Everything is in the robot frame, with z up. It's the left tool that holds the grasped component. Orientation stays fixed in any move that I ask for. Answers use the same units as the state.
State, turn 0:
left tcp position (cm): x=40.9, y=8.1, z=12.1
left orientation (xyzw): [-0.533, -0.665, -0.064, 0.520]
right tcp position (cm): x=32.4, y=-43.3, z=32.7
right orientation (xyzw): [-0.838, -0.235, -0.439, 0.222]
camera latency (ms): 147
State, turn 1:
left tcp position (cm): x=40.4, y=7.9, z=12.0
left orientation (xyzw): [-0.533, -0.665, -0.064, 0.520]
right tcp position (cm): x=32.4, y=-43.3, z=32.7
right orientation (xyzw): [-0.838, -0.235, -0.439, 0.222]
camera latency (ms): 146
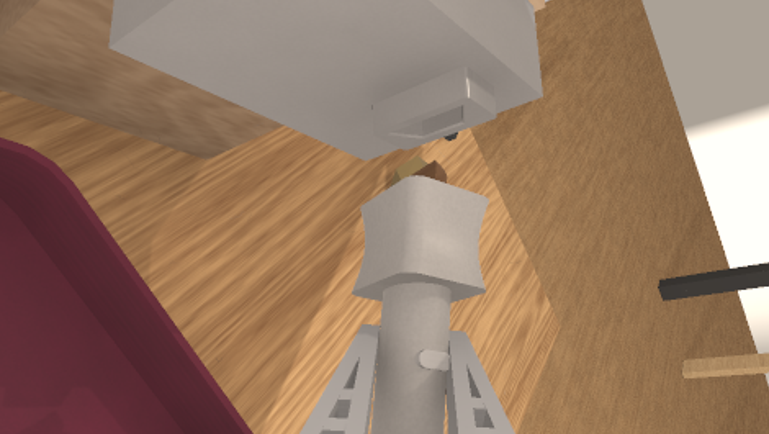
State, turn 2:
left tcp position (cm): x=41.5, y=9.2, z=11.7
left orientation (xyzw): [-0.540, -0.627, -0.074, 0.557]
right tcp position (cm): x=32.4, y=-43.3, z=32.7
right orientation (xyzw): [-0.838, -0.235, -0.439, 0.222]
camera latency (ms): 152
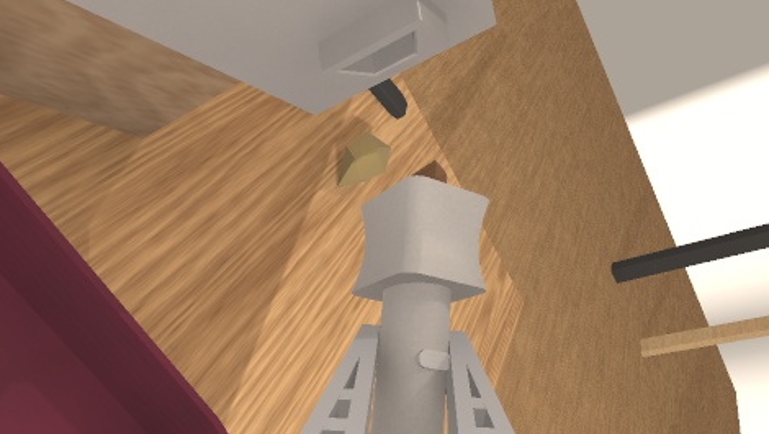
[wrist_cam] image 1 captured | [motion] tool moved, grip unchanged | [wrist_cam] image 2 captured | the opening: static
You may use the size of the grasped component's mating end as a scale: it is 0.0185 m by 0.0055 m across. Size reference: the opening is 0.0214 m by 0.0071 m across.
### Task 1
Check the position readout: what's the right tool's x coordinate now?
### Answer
32.4
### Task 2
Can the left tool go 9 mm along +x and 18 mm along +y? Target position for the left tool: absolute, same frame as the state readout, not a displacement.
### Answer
x=42.4, y=11.0, z=11.7
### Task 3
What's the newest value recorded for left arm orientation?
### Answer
[-0.540, -0.627, -0.074, 0.557]
